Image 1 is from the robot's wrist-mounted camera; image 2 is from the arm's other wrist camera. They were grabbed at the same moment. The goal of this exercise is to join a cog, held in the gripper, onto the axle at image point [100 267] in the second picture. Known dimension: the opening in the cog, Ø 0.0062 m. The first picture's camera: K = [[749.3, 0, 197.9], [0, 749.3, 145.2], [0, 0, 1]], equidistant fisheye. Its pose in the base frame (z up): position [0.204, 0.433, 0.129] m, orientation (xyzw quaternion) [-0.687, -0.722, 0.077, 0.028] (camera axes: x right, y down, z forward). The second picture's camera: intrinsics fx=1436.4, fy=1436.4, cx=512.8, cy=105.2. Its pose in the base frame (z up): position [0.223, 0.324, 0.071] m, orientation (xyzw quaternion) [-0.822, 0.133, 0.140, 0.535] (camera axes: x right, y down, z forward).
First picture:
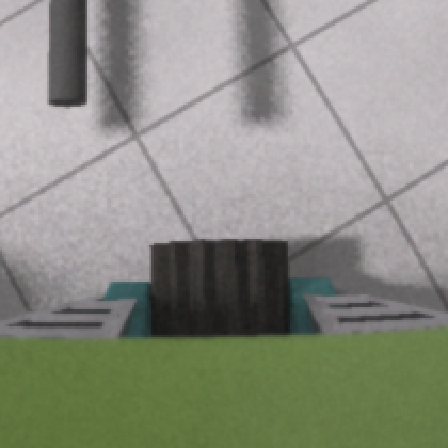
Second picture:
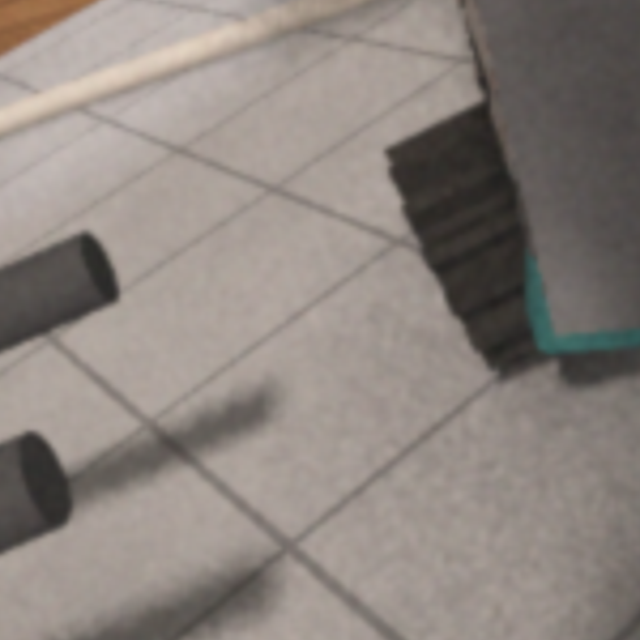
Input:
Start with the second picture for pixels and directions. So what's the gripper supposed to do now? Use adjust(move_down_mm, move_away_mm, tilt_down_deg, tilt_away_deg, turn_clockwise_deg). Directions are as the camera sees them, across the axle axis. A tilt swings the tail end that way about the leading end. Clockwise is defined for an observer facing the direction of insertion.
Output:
adjust(-9.4, -24.7, 3, 2, 0)
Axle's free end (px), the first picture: (67, 103)
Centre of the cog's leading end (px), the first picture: (218, 244)
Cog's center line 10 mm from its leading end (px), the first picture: (220, 310)
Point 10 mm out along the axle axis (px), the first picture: (67, 179)
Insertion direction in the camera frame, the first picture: [-0.03, -0.99, 0.15]
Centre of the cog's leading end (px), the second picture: (442, 258)
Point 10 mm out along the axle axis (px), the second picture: (239, 206)
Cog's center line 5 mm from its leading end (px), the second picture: (496, 231)
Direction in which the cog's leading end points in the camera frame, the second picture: [-0.89, 0.45, 0.04]
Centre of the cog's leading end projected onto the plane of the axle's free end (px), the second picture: (237, 347)
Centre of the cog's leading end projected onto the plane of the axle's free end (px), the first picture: (214, 123)
